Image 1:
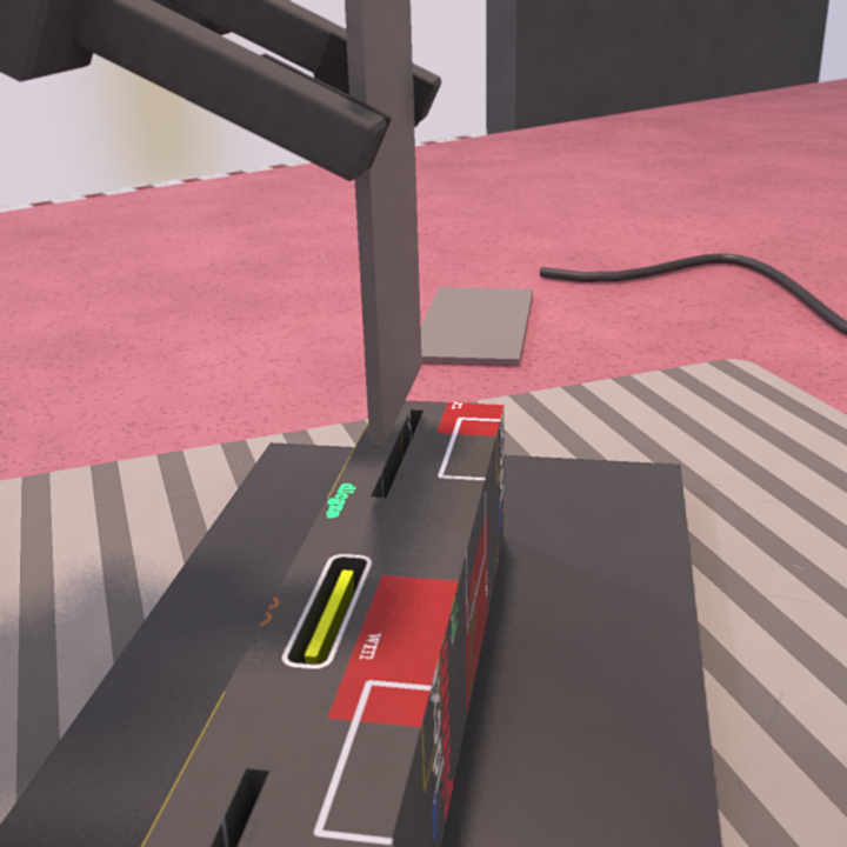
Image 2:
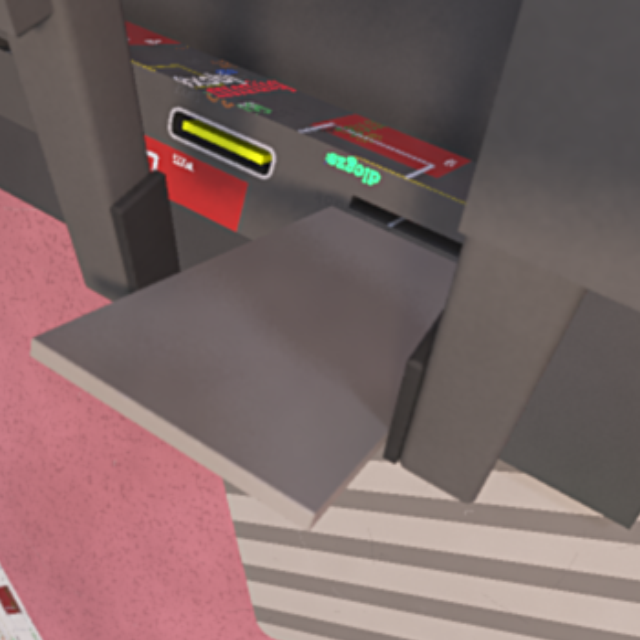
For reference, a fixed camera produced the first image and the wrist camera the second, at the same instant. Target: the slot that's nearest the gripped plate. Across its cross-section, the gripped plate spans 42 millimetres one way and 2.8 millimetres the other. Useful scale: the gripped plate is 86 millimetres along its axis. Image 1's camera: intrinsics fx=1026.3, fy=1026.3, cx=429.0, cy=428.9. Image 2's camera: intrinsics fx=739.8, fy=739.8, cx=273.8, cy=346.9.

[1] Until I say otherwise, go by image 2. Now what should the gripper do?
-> It's lined up and straight, so guide it straight in.
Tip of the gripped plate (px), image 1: [398, 403]
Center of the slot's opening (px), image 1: [399, 449]
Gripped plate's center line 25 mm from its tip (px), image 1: [393, 288]
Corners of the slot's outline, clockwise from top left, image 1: [410, 409], [424, 410], [386, 497], [370, 496]
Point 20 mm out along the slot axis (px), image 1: [395, 363]
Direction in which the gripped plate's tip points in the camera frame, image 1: [0.03, 0.90, 0.42]
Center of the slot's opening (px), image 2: [433, 238]
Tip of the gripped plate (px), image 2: [416, 251]
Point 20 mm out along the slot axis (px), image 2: [400, 261]
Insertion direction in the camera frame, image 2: [0.50, -0.35, 0.79]
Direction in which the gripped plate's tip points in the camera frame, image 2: [0.50, -0.35, 0.79]
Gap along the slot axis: 11.0 mm
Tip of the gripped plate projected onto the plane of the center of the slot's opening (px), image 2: [433, 239]
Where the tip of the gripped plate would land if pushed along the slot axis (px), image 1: [400, 449]
